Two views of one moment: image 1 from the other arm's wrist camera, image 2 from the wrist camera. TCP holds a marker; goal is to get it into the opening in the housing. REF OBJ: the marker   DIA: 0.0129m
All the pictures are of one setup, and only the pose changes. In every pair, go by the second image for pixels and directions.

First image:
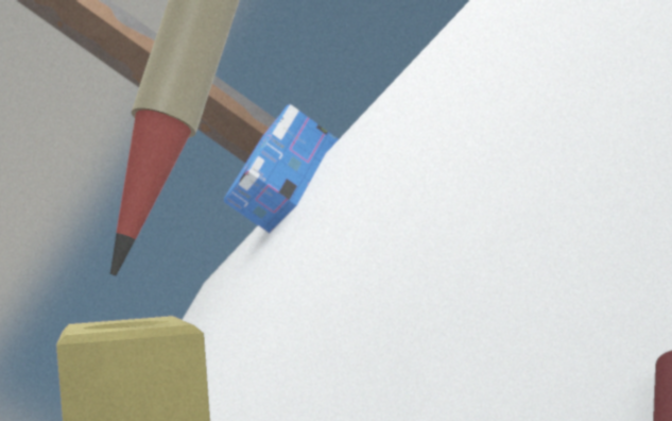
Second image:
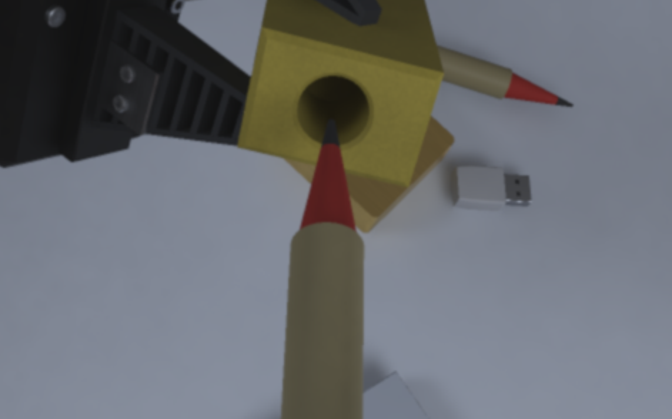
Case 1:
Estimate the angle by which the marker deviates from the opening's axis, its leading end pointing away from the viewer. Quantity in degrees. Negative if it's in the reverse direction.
-23
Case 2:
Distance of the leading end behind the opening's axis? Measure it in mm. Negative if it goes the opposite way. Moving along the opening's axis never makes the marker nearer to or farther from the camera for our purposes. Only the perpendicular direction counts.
-2
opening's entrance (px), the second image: (333, 113)

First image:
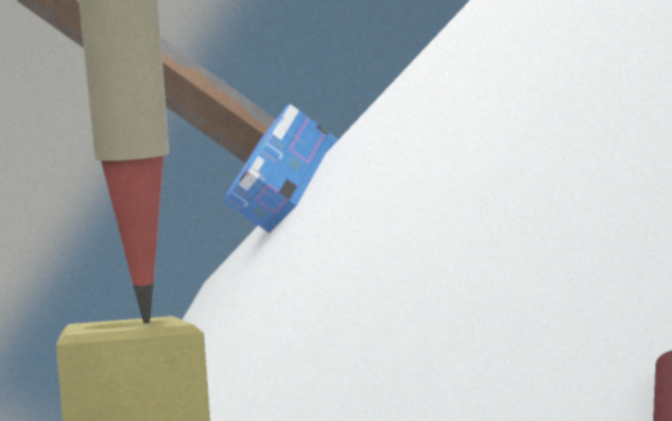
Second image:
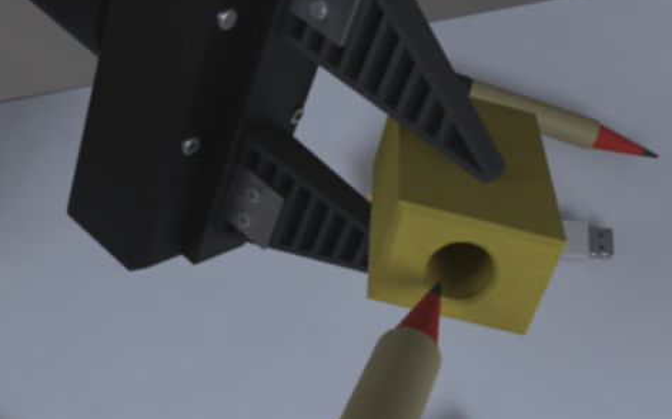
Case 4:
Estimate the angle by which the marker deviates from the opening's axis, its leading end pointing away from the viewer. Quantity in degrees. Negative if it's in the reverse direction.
7
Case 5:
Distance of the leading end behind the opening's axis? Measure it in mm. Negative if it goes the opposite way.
2
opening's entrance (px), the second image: (460, 273)
